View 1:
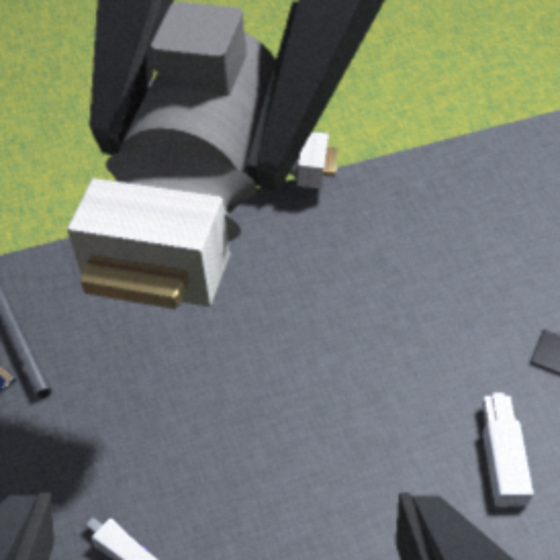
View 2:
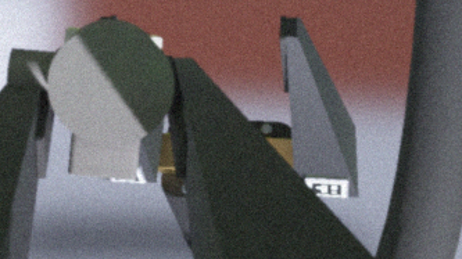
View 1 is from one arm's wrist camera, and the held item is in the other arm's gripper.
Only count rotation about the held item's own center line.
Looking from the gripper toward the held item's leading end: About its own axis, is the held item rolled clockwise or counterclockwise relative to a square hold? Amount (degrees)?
clockwise, 5 deg
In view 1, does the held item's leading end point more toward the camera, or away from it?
toward
